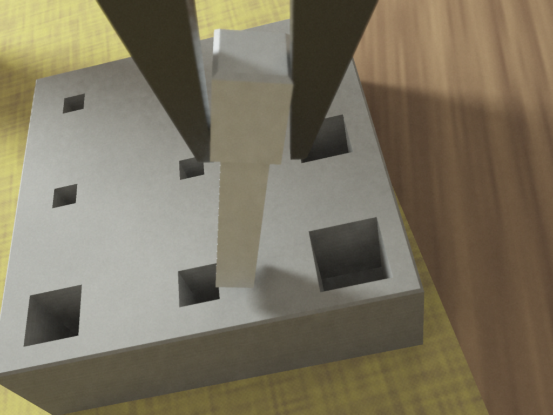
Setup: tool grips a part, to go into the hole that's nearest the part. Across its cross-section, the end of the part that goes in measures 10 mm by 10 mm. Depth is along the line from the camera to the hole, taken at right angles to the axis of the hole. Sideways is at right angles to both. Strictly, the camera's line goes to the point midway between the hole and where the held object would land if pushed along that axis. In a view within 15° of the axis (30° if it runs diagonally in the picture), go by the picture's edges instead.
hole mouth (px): [198, 284]
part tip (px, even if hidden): [234, 272]
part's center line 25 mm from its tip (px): [239, 215]
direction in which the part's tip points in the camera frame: [-0.10, 0.62, 0.78]
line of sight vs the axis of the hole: 33 degrees
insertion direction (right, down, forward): [0.19, 0.56, 0.81]
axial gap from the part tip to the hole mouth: 3 mm
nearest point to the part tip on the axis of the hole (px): [195, 279]
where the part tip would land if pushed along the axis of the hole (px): [237, 277]
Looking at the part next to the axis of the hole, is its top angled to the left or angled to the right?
right
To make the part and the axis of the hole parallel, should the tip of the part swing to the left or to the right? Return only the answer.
right
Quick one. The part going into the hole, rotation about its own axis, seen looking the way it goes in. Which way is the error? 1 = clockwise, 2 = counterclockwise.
1
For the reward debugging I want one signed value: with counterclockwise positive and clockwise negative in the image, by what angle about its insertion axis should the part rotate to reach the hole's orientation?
5°
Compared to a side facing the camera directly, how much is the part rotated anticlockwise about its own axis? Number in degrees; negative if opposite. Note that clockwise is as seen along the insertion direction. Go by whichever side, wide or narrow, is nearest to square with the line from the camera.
3
